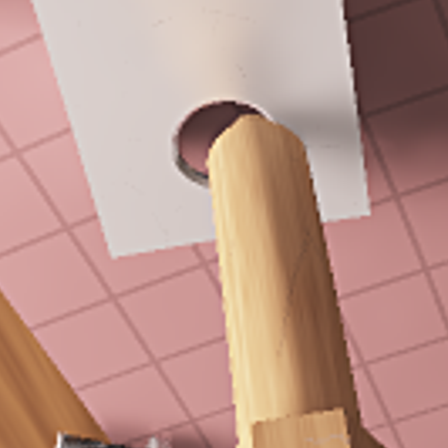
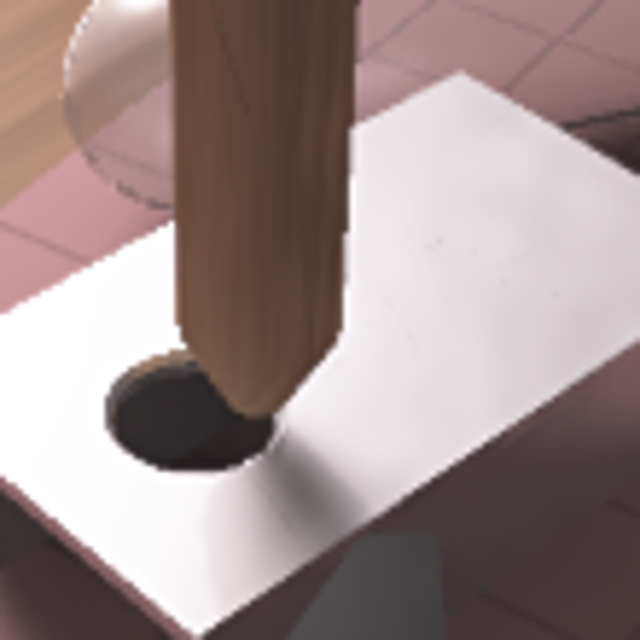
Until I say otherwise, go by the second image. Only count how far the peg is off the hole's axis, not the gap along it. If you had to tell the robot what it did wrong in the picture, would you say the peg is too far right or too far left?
I'd say it's too far right.
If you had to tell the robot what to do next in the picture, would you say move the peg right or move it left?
I'd say move it left.
